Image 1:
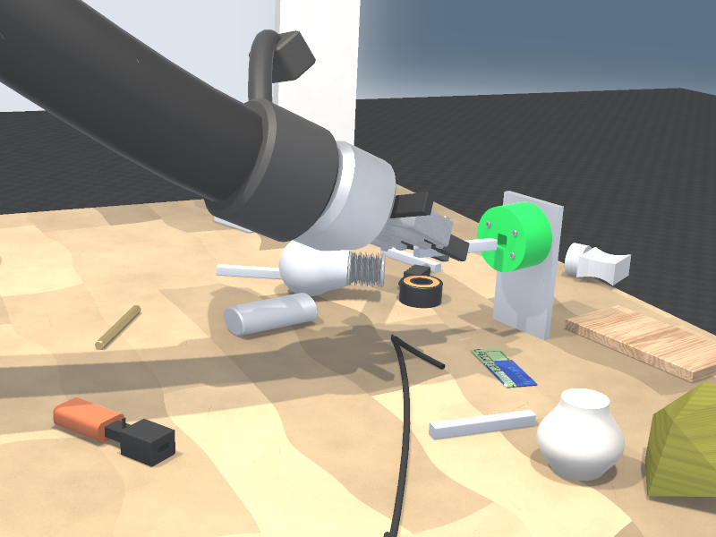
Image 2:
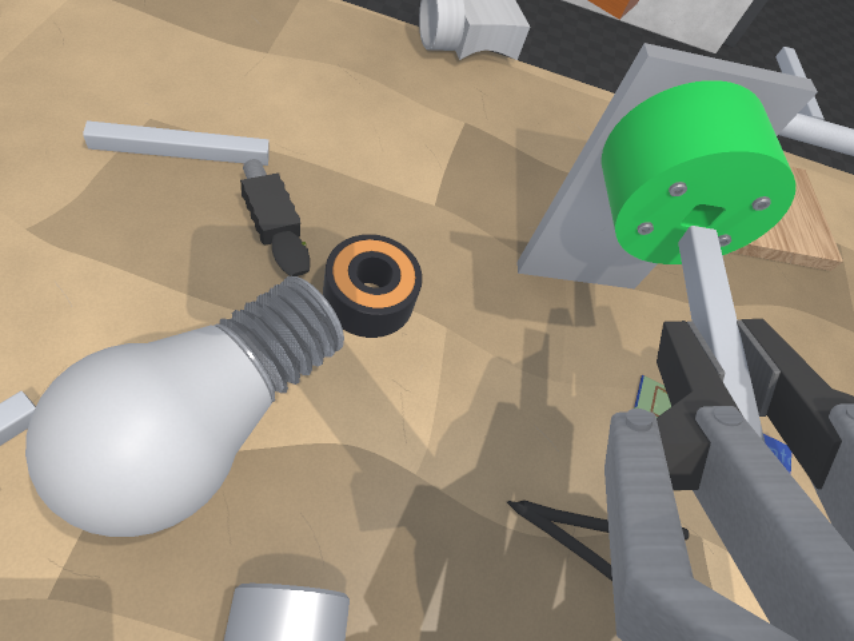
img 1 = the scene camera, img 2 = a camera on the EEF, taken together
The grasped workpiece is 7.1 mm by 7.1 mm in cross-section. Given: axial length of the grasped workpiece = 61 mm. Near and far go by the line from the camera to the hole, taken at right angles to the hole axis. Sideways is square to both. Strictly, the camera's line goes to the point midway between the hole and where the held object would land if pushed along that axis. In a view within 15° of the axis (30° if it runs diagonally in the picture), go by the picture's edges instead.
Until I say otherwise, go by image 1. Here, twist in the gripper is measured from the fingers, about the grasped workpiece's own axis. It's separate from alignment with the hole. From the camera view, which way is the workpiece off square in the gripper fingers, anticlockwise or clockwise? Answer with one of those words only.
clockwise
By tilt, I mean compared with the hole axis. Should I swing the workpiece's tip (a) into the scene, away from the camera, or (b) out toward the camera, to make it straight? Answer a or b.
a
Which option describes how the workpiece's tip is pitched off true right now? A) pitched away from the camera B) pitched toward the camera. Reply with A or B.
B
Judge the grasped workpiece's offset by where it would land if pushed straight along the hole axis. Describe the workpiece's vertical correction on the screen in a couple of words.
Move it up
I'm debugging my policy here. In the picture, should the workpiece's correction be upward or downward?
Upward
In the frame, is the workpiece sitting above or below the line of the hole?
Below
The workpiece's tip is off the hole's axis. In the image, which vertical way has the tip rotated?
Down
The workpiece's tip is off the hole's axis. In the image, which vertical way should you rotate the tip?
Up
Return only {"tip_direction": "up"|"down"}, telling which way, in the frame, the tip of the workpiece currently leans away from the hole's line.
{"tip_direction": "down"}
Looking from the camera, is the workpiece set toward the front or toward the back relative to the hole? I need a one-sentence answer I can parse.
It is set toward the back.
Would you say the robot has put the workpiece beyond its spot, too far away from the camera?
Yes
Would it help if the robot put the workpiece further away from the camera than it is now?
No
